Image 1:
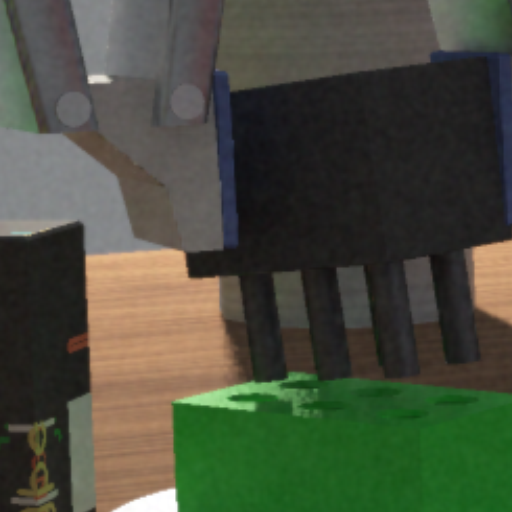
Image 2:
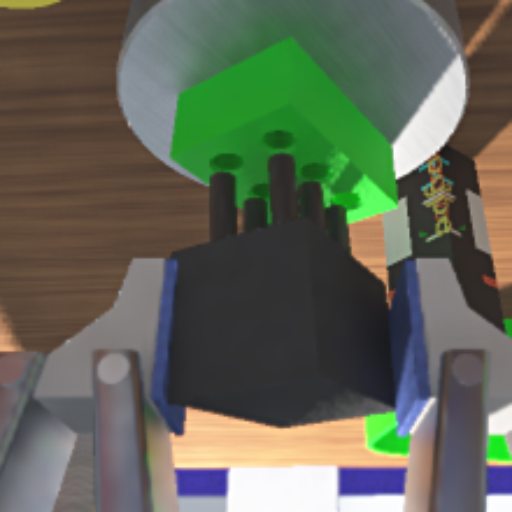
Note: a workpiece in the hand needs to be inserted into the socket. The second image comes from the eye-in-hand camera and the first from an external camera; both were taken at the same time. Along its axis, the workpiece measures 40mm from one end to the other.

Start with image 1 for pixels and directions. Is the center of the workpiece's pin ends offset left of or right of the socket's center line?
right
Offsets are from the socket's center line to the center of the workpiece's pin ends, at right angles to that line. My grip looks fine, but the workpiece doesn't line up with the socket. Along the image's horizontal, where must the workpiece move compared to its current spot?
To the left of it.
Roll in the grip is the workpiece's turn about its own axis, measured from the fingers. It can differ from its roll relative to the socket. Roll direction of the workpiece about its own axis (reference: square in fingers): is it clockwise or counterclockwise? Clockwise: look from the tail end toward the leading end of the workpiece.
counterclockwise
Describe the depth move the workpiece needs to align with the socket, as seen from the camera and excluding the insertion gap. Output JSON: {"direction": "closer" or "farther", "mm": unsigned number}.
{"direction": "farther", "mm": 1}
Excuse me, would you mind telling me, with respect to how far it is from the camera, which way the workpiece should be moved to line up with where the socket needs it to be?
Farther from the camera
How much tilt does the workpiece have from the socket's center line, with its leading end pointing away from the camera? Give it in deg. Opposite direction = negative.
-4
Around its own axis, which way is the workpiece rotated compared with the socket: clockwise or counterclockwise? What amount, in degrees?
clockwise, 8 degrees
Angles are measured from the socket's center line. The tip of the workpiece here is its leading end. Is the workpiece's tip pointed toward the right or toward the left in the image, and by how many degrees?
Toward the right, 6°
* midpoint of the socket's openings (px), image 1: (351, 398)
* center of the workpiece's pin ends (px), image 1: (365, 371)
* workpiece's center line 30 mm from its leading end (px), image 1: (332, 150)
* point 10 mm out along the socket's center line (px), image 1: (347, 325)
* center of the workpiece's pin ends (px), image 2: (281, 194)
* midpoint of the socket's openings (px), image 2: (289, 183)
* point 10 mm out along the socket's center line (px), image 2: (289, 227)
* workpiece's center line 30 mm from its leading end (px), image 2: (292, 349)
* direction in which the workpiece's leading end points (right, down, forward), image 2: [-0.07, -0.88, 0.47]
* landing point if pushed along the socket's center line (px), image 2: (282, 178)
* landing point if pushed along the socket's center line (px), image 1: (366, 400)
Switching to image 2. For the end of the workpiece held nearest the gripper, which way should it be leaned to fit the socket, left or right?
left
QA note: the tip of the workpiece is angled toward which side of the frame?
Left
